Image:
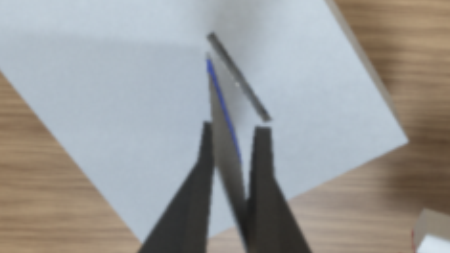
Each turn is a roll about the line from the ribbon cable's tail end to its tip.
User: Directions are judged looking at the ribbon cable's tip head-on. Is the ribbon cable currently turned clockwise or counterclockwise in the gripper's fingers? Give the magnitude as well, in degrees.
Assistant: clockwise, 21 deg
